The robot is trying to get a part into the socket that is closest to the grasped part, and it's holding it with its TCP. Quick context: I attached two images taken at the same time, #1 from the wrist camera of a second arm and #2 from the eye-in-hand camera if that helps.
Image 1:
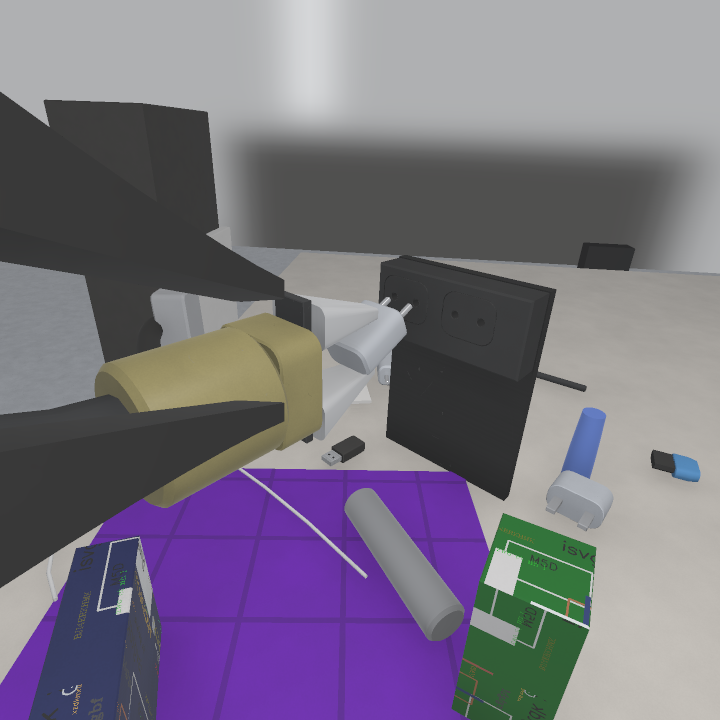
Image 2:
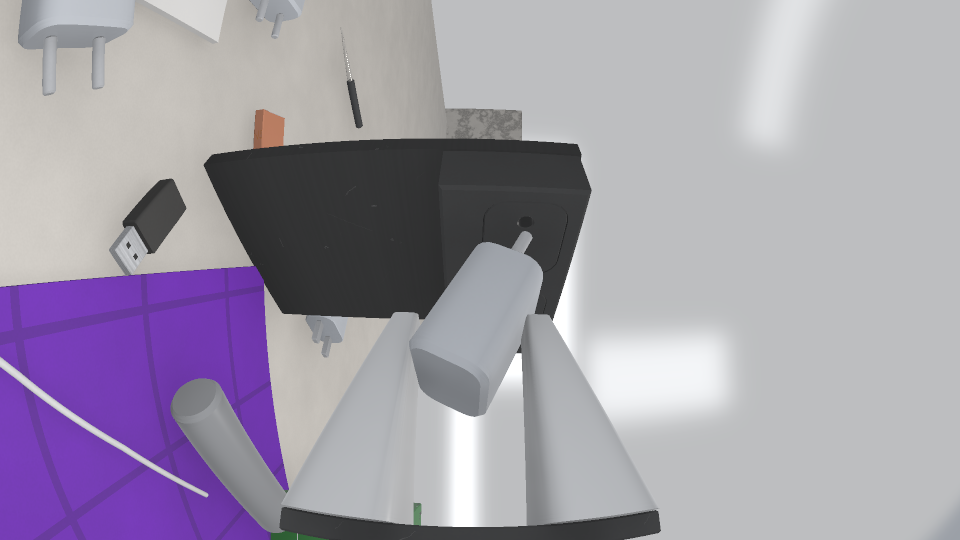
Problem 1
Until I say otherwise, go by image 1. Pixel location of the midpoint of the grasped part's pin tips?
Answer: (399, 302)
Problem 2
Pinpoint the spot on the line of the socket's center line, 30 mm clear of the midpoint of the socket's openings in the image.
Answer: (377, 309)
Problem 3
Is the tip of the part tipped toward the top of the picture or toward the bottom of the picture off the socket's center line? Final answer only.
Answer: Up
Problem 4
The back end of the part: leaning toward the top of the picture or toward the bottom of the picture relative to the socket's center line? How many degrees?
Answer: 22 degrees down
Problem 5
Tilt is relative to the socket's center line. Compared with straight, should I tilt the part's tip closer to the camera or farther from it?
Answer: Farther from the camera.
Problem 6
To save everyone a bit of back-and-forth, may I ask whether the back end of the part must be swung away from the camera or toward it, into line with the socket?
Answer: Toward
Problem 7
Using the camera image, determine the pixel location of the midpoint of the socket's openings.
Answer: (404, 299)
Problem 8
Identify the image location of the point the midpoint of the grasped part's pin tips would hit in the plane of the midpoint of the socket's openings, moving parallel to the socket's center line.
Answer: (405, 300)
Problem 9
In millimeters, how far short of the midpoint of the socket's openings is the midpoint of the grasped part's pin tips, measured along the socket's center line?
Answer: 7 mm
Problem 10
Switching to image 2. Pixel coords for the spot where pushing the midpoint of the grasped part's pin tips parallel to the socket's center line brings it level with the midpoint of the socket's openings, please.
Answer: (522, 241)
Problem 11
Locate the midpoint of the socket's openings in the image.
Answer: (523, 241)
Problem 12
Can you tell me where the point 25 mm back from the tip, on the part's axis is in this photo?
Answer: (496, 302)
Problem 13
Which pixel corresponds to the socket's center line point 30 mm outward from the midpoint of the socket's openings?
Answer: (529, 305)
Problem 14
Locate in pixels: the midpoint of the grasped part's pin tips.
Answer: (523, 254)
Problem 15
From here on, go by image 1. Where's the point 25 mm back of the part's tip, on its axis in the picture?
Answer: (377, 324)
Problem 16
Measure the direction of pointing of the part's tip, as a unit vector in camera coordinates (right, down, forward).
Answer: [0.63, -0.66, 0.40]
